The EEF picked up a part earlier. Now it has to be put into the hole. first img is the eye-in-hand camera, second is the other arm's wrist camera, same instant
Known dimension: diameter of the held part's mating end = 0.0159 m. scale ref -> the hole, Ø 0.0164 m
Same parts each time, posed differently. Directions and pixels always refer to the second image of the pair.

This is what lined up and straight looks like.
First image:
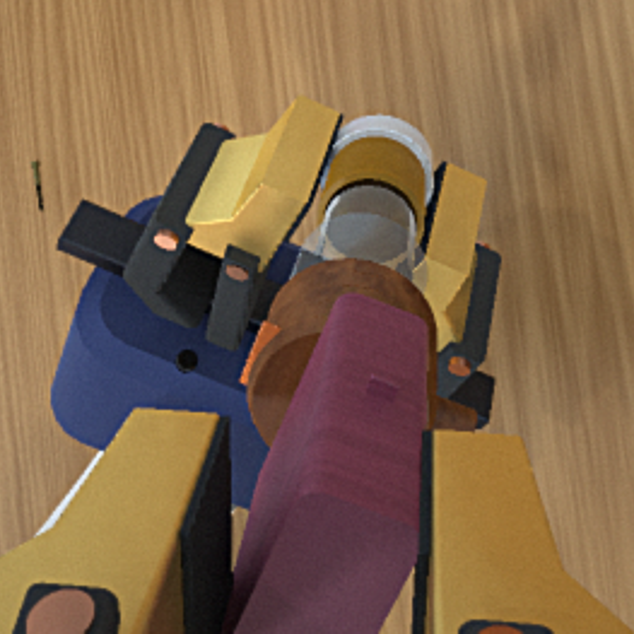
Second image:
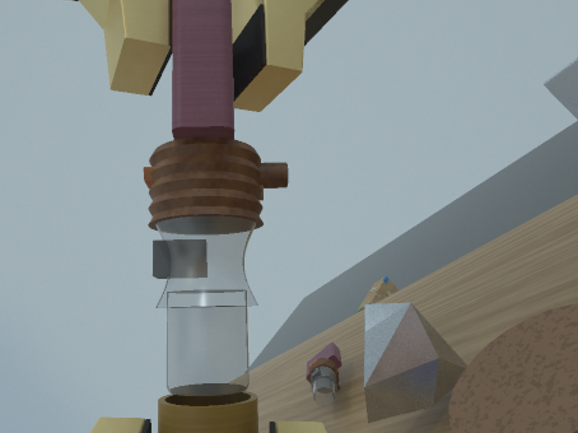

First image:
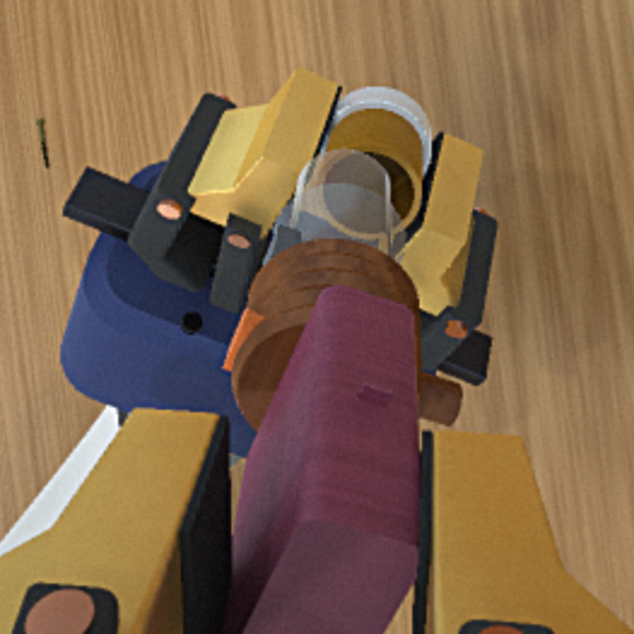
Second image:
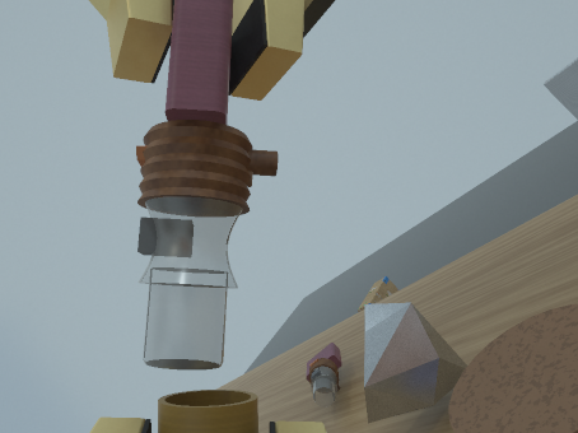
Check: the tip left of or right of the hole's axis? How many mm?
Left, 4.8 mm
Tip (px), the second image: [183, 364]
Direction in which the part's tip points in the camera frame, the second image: [-0.05, 0.98, -0.19]

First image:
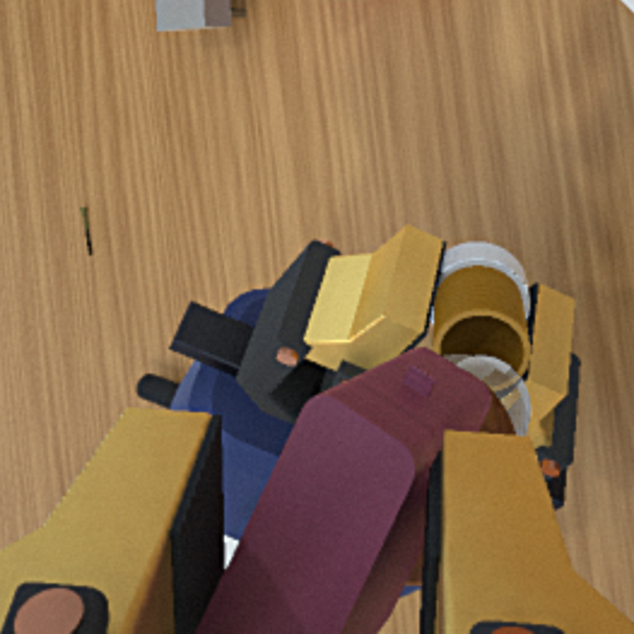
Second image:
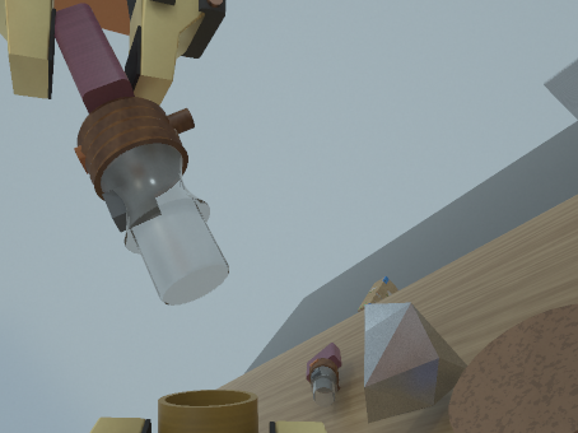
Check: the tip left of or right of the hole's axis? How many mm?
Left, 2.1 mm
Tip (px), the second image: [196, 285]
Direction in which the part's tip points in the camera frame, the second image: [0.45, 0.77, -0.46]

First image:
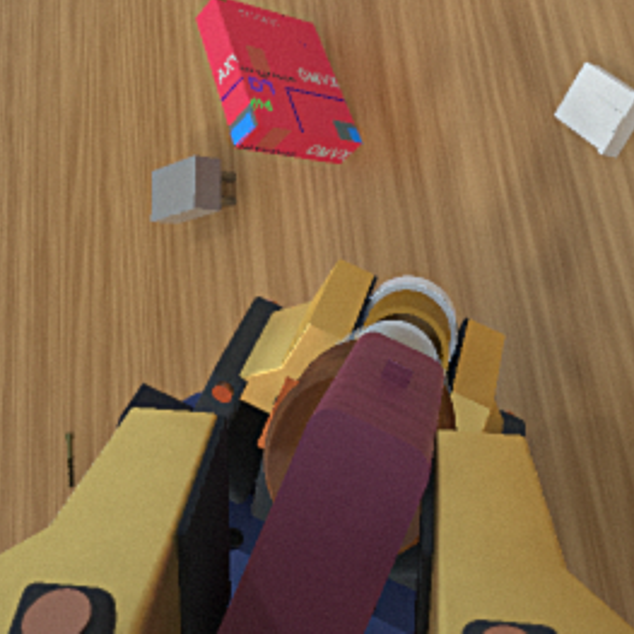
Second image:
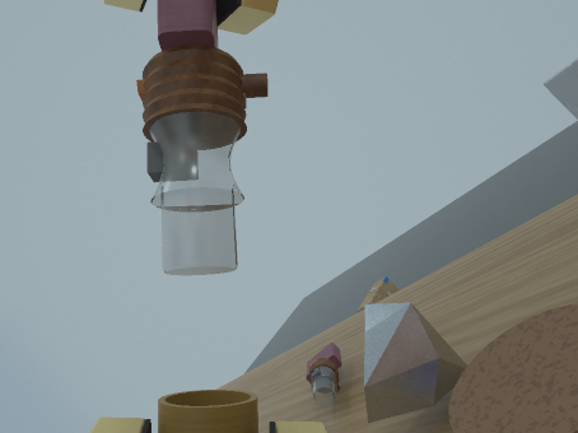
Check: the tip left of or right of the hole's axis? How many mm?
Left, 1.3 mm
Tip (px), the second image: [200, 271]
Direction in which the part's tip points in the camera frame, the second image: [0.06, 0.97, -0.24]
